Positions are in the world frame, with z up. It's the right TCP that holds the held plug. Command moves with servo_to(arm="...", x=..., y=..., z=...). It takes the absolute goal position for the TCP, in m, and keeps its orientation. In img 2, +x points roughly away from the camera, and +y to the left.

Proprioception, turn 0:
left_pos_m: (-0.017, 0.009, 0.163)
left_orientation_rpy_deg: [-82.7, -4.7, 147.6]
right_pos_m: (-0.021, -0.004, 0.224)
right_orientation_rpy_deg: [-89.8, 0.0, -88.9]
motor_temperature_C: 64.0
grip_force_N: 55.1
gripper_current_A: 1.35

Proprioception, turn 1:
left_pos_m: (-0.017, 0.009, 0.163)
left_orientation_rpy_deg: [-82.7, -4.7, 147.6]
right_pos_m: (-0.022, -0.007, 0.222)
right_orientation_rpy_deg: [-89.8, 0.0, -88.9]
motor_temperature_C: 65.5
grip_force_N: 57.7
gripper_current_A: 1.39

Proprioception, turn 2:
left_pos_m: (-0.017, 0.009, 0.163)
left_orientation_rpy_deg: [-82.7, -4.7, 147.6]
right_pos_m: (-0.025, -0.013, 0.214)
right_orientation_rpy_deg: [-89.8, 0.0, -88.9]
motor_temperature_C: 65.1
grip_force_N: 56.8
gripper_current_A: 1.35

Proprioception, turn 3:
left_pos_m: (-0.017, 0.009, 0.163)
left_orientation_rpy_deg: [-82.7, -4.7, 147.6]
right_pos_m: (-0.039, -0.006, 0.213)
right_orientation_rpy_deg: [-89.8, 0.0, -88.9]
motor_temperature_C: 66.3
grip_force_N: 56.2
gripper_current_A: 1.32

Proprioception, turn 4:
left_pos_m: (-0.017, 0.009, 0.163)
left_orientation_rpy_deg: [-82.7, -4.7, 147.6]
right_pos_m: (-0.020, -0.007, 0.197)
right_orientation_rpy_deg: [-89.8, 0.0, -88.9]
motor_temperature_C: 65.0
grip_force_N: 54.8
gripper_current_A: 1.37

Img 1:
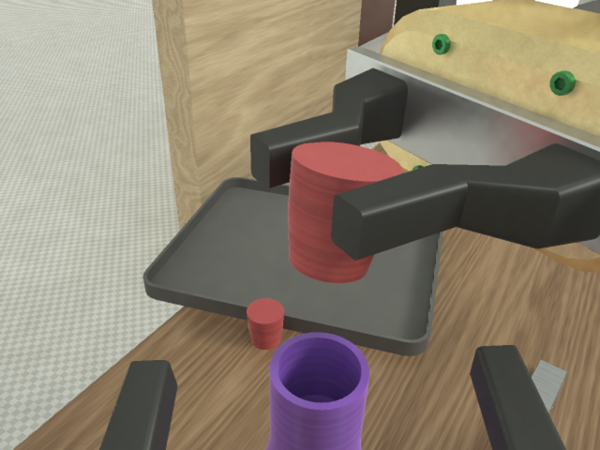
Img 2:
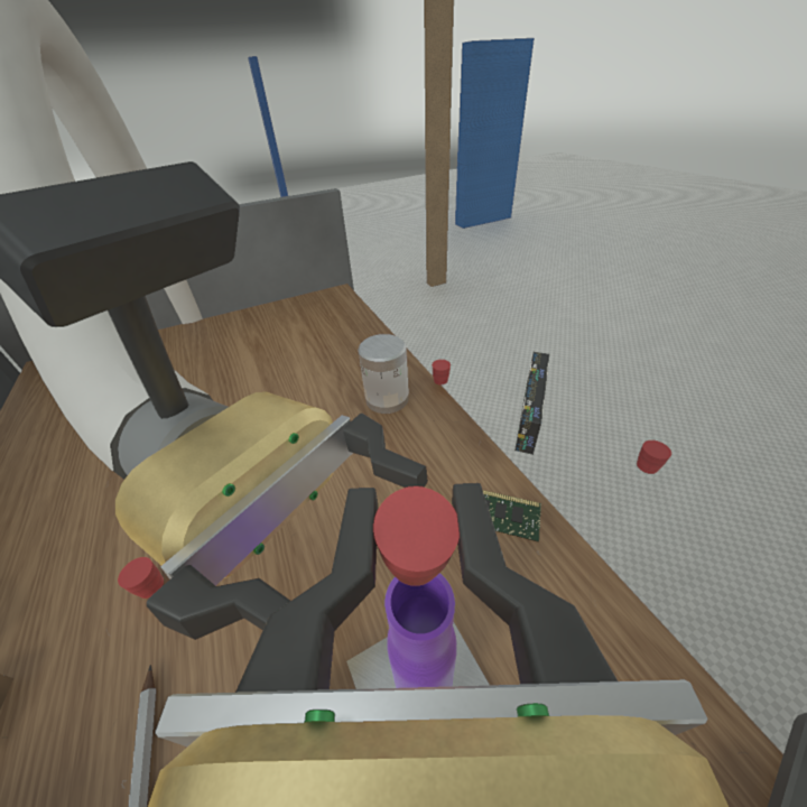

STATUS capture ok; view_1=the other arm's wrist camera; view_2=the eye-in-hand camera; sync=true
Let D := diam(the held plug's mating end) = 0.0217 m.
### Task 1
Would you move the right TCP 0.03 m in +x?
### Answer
servo_to(arm="right", x=0.010, y=-0.007, z=0.197)
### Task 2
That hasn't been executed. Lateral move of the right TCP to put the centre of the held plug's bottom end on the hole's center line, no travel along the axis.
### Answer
servo_to(arm="right", x=-0.020, y=-0.008, z=0.197)
